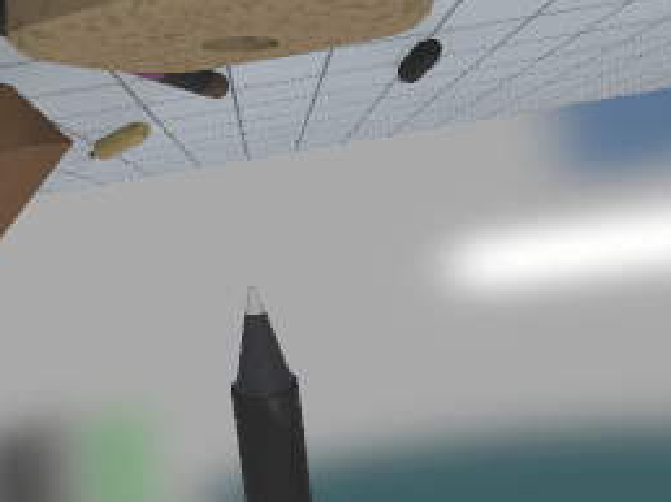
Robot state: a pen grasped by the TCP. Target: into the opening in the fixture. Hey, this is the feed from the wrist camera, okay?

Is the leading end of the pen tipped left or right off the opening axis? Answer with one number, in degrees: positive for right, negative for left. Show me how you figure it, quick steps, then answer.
Leading end at (252, 286)
20 mm back along its center line: (270, 431)
If it were straight, that would be at (259, 441)
The difference has a component of 11.9 px right
At about 7.6 px/mm, that's 11.9 / 7.6 = 1.6 mm
Its back end leans asin(1.6 / 20) = 5° that way, so its leading end points left
So: -5
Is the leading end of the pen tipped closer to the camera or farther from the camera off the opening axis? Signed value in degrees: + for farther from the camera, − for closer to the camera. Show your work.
If it were straight, the pen would be seen about 100° from end-on
It's seen about 107° from end-on
Its back end leans 107 - 100 = 7° farther from the camera, so its leading end points closer to the camera
So: -7
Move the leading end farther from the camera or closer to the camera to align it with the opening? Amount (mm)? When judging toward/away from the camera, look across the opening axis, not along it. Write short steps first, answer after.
Leading end at (252, 286), opening at (240, 45)
Gap along the axis ≈ 30.9 mm
Pushed straight in, it lands at (241, 51)
Its miss has a component of 6.6 px farther from the camera
Scale that way ≈ 1.53 px/mm
Offset = 6.6 / 1.53 = 4.3 mm
So: Closer, 4.3 mm
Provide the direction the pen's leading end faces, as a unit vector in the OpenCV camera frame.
[-0.12, -0.99, -0.10]
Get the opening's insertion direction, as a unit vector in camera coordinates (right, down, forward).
[-0.05, -1.00, 0.03]
